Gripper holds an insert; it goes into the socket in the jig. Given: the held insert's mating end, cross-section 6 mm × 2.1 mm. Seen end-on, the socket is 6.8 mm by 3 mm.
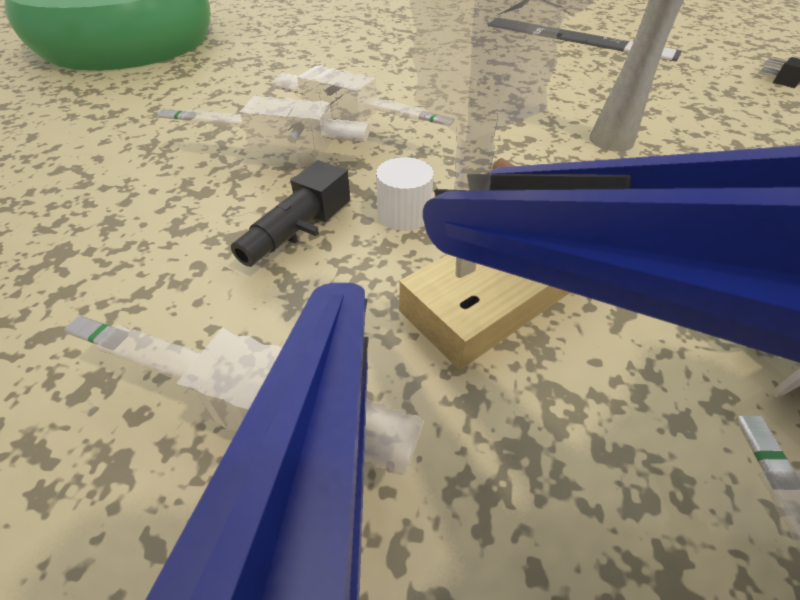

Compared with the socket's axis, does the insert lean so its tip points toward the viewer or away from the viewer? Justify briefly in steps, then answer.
Tip at (465,272)
50 mm back along its center line: (481,70)
If it were straight, that would be at (500,61)
The difference has a component of 8.9 px toward the viewer
At about 2.27 px/mm, that's 8.9 / 2.27 = 3.9 mm
Its top leans asin(3.9 / 50) = 4° that way, so its tip points away from the viewer
Answer: away
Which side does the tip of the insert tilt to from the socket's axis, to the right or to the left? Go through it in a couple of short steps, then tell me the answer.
Tip at (465,272)
50 mm back along its center line: (481,70)
If it were straight, that would be at (500,61)
The difference has a component of 16.8 px to the left
At about 5.99 px/mm, that's 16.8 / 5.99 = 2.8 mm
Its top leans asin(2.8 / 50) = 3° that way, so its tip points to the right
Answer: right
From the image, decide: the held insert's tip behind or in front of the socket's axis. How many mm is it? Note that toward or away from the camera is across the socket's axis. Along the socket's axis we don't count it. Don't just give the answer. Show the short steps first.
Tip at (465,272), socket at (469,302)
Gap along the axis ≈ 17.4 mm
Pushed straight in, it lands at (458,315)
Its miss has a component of 15.4 px toward the viewer
Scale that way ≈ 2.58 px/mm
Offset = 15.4 / 2.58 = 6.0 mm
Answer: in front, 6.0 mm
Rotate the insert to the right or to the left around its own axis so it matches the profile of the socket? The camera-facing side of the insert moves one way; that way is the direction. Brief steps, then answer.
Across its tip, its midline runs from (455,276) to (475,267)
Matched to the socket, that would run from (457,277) to (474,266)
So it's rolled about 9° to the left
Answer: right
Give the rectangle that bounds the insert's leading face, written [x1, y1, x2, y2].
[455, 266, 475, 278]
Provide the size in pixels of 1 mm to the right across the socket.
3.5
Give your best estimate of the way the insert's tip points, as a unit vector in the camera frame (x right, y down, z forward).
[0.07, 0.62, 0.78]
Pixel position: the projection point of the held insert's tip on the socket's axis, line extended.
(477,258)
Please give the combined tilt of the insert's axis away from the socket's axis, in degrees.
6 degrees
